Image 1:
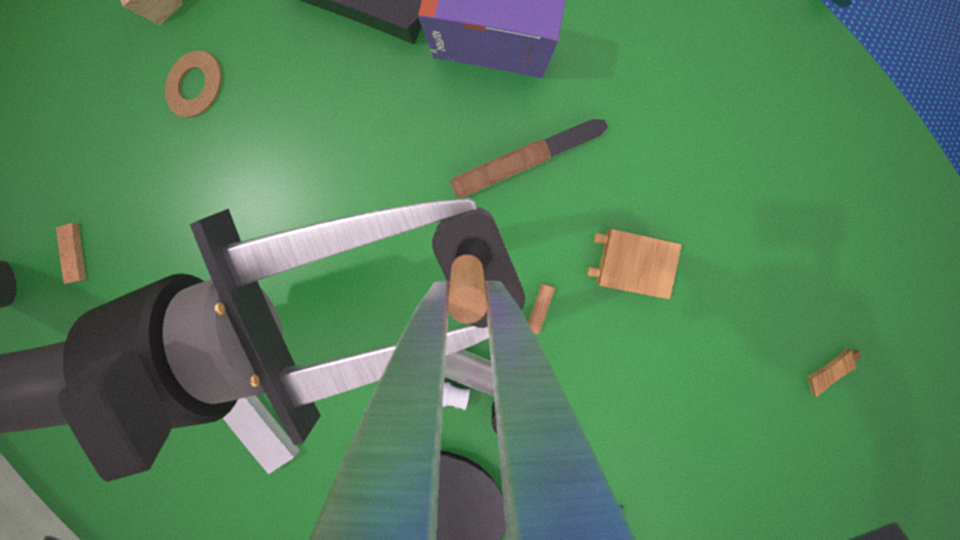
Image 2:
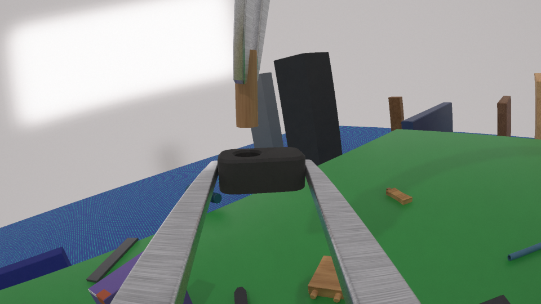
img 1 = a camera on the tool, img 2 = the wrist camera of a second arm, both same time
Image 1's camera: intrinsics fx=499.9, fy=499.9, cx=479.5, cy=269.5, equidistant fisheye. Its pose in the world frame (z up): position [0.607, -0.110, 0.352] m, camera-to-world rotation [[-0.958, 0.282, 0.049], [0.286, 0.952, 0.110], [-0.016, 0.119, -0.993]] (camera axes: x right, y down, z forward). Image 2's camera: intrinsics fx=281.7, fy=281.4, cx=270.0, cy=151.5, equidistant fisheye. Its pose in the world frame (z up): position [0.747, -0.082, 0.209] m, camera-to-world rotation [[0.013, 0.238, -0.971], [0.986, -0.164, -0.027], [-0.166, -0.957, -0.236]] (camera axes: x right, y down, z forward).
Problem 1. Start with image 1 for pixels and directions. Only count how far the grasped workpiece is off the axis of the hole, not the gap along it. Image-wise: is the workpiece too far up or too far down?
Too far down
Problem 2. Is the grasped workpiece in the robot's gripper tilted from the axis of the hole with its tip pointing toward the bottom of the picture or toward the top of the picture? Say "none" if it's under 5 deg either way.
none
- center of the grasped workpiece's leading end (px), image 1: (467, 270)
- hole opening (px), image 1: (474, 256)
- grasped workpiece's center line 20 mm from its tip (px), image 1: (467, 288)
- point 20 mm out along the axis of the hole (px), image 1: (475, 271)
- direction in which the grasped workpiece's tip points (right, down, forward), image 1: [-0.03, -0.26, 0.96]
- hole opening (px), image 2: (247, 153)
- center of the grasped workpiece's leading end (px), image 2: (247, 126)
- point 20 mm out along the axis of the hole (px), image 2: (246, 111)
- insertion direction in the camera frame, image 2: [0.02, 0.97, 0.24]
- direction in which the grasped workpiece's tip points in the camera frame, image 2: [0.02, 0.97, 0.24]
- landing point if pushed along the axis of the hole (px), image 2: (248, 154)
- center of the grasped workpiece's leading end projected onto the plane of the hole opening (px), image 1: (466, 259)
